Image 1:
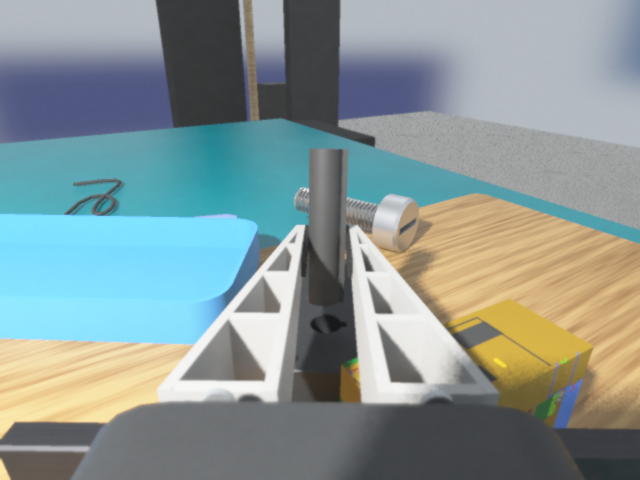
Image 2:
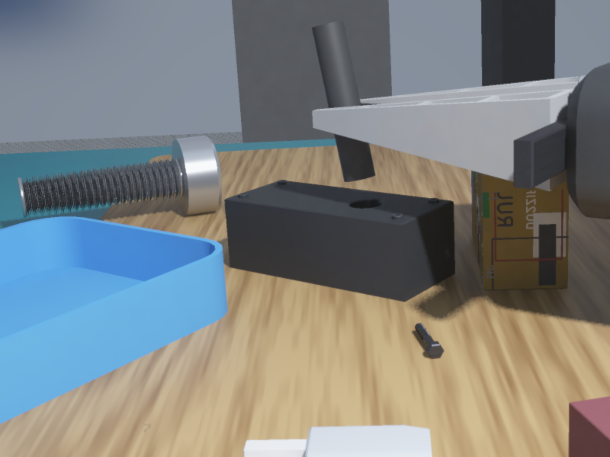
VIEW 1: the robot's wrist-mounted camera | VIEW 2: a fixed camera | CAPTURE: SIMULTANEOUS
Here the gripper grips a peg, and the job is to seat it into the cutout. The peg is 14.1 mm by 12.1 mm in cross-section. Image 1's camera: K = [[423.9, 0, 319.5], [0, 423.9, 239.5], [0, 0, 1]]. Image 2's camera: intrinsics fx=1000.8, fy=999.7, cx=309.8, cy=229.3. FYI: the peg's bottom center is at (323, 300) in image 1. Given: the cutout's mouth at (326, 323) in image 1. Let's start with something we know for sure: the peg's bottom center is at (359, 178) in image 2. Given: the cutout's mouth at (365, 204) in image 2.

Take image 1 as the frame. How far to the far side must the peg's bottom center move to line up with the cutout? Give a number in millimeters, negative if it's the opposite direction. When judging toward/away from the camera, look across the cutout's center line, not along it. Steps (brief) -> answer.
Image 1: bottom at (323, 300), cutout at (326, 323)
Image 2: bottom at (359, 178), cutout at (365, 204)
Let g be the gap along the axis, d the offset away from image 1's camera, and s the offset to the right in image 1
s ≈ -1.2 mm
In image 1 it looks 8.9 mm out along the axis: 0.81 g + 0.59 d = 8.9
In image 2 it looks -1.5 mm across the axis (right is positive): -0.84 d + 0.54 s = -1.5
Solving: g = 10.2 mm, d = 1.0 mm
Final answer: -1.0
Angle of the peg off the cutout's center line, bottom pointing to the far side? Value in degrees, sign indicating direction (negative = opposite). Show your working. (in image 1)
If it were straight, the peg would be seen about 57° from end-on
It's seen about 69° from end-on
Its top leans 69 - 57 = 12° to the far side, so its bottom points to the near side
Final answer: -12
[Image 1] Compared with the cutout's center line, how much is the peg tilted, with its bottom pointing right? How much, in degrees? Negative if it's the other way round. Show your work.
Bottom at (323, 300)
50 mm back along its center line: (325, 172)
If it were straight, that would be at (323, 177)
The difference has a component of 2.0 px right
At about 2.81 px/mm, that's 2.0 / 2.81 = 0.7 mm
Its top leans asin(0.7 / 50) = 1° that way, so its bottom points left
Final answer: -1
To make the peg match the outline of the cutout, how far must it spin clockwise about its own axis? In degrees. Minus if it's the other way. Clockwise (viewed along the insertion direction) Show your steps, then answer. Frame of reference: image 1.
Across its bottom, its midline runs from (305, 300) to (340, 300)
Matched to the cutout, that would run from (305, 299) to (340, 301)
So it's rolled about 2° counterclockwise
Final answer: 2
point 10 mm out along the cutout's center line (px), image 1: (326, 302)
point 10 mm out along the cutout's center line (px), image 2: (363, 178)
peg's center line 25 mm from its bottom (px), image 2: (346, 113)
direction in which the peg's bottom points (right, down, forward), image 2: [0.21, 0.97, 0.14]
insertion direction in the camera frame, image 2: [0.06, 0.96, 0.27]
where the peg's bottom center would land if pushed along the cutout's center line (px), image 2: (361, 204)
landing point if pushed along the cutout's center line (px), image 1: (323, 321)
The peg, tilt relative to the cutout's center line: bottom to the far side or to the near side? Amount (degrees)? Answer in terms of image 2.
7° to the near side
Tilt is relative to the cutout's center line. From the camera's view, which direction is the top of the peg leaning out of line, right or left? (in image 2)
Left
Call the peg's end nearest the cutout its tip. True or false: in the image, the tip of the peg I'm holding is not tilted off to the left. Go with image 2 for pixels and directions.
True
